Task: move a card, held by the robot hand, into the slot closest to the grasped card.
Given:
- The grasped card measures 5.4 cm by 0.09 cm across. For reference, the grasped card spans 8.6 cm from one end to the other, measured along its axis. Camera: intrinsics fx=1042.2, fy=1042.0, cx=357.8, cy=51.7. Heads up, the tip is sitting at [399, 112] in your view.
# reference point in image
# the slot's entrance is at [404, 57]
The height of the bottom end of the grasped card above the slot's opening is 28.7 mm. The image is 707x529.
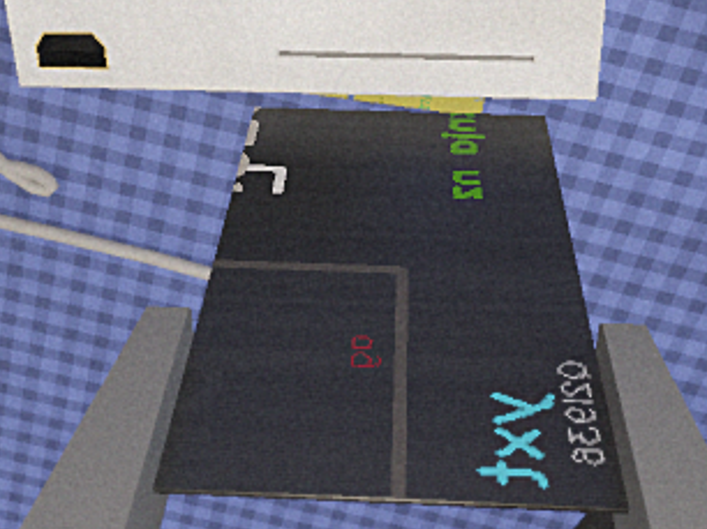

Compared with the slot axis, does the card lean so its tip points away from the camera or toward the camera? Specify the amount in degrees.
Toward, 1.7 degrees

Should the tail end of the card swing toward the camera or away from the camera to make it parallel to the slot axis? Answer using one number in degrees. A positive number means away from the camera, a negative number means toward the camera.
-1.7

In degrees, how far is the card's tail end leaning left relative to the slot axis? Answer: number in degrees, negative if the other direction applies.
-2.3

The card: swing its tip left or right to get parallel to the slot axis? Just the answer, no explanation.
Right

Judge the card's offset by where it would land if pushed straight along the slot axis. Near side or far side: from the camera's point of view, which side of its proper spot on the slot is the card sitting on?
Near side

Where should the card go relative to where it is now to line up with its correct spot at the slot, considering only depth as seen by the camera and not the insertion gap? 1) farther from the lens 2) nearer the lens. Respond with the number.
1

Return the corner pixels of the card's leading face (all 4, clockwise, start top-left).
[262, 106], [537, 114], [537, 118], [262, 110]

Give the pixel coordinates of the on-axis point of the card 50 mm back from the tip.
[394, 291]

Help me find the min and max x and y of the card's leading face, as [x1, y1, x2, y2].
[262, 106, 537, 118]

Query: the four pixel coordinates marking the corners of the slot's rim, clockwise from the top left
[282, 52], [528, 57], [528, 62], [282, 57]

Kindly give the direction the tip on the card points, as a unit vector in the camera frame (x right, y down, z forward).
[0.05, -0.46, 0.89]

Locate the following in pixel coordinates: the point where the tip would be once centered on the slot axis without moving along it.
[397, 124]

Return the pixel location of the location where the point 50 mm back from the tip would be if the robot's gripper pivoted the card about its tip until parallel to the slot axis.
[381, 281]
